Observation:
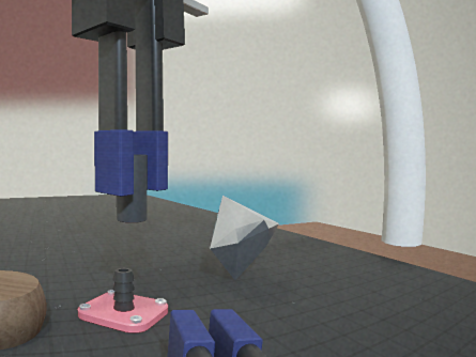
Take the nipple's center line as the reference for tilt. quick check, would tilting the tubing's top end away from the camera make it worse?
no

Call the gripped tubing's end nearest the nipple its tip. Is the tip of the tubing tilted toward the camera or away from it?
away

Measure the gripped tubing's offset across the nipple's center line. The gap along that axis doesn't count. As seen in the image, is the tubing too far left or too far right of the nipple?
Too far right
